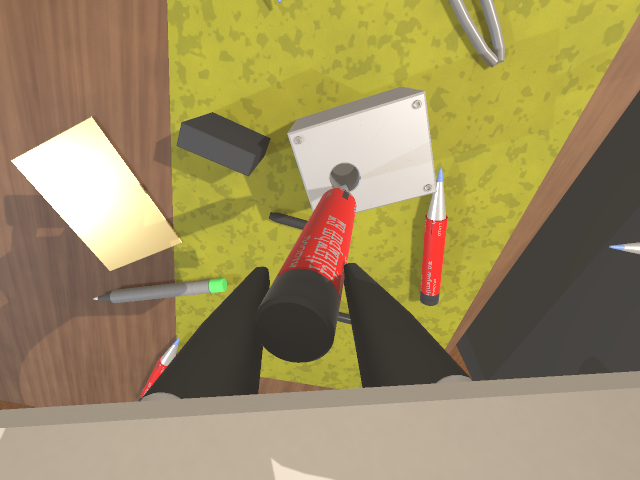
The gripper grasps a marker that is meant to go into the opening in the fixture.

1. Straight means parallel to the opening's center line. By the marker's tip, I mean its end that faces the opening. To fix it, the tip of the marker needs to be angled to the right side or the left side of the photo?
It needs to be angled to the left side.
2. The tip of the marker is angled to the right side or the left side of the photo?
It is angled to the right side.
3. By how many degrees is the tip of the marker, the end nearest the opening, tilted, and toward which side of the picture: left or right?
7° to the right
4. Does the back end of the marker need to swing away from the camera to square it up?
Yes
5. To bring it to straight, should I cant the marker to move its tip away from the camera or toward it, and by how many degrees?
Tip toward the camera, 6°
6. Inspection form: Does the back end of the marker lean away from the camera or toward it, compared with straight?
The back end leans 6° toward the camera.
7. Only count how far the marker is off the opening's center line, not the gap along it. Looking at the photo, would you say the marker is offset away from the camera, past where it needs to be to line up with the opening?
Yes
